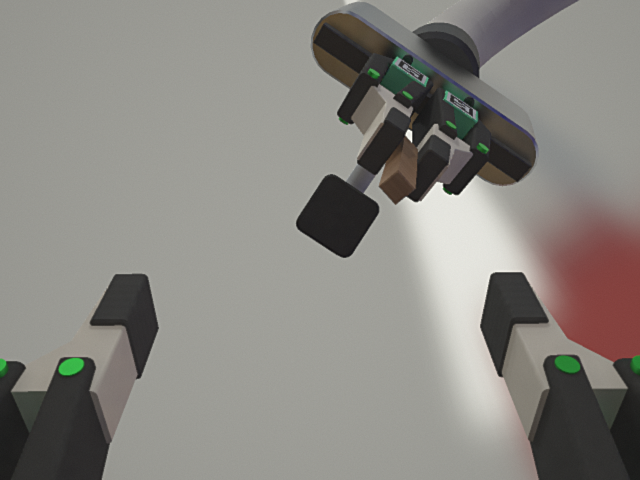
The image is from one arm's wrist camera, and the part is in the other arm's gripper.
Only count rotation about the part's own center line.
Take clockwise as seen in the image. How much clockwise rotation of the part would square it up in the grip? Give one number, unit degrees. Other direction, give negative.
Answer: -14
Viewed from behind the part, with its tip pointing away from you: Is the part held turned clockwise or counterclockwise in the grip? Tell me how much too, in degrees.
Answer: Counterclockwise, 14°
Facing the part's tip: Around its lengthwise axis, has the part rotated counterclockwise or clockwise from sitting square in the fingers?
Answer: Clockwise
